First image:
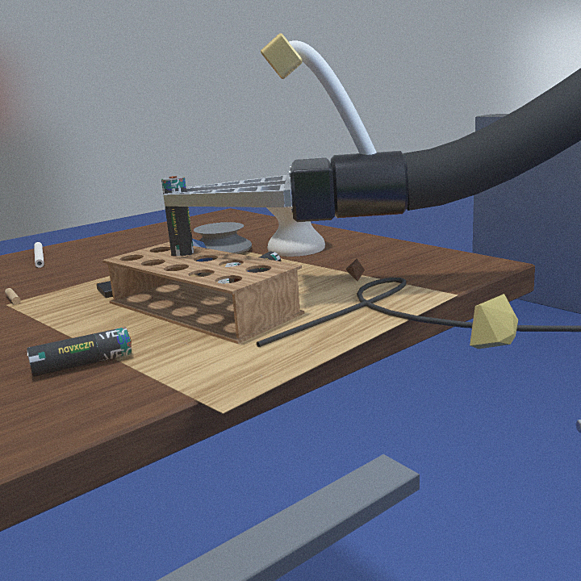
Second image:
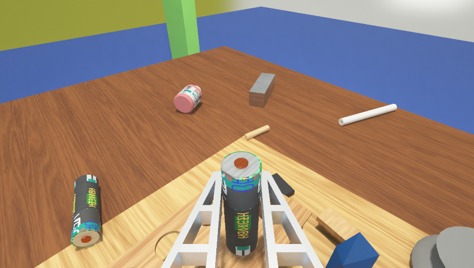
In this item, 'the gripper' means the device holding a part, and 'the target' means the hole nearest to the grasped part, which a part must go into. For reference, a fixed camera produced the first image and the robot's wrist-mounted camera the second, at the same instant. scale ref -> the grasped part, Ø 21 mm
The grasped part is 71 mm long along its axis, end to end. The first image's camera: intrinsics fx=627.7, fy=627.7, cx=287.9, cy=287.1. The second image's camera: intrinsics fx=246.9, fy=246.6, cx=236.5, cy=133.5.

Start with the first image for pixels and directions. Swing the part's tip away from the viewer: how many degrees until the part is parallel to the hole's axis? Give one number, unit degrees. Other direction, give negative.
0.0

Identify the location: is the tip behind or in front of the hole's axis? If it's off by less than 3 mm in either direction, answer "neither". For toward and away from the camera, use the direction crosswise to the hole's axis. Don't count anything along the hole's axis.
neither
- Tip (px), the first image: (182,253)
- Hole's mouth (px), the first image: (182,253)
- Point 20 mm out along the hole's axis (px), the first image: (179,232)
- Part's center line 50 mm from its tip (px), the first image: (175,200)
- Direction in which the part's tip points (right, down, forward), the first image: [0.07, 0.95, 0.31]
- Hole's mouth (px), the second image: (241,240)
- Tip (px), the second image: (241,240)
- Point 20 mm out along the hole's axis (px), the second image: (241,222)
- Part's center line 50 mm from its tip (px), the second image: (241,190)
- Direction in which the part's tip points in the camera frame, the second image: [0.02, 0.81, 0.59]
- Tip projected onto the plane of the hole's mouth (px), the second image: (241,240)
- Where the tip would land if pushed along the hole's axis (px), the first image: (182,253)

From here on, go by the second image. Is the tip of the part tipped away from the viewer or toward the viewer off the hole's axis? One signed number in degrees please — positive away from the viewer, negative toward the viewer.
-0.2
